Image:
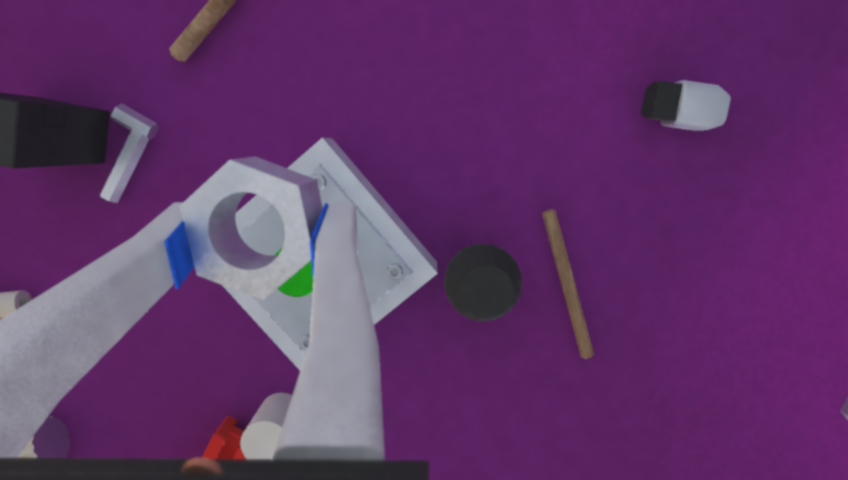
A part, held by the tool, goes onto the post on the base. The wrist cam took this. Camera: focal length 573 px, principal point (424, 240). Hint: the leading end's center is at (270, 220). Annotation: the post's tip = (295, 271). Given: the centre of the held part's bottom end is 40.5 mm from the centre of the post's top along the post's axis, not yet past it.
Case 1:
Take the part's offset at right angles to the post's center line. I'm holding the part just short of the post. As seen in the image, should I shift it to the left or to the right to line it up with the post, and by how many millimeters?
To the left, 2.9 mm
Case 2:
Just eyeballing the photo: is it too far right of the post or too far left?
It's too far right.
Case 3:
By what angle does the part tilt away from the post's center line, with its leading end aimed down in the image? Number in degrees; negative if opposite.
-1.8
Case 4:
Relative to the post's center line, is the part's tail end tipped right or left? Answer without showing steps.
left
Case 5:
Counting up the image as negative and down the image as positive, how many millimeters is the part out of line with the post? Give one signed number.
-23.9 mm
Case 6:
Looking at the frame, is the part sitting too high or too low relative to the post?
Too high
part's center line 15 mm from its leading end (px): (249, 230)
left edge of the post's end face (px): (270, 271)
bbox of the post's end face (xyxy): [270, 247, 320, 295]
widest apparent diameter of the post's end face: 50 px
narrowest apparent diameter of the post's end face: 48 px
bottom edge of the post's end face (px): (296, 295)
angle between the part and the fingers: 17.1°
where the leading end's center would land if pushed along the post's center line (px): (301, 205)
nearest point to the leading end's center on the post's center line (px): (263, 302)
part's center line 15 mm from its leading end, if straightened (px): (254, 228)
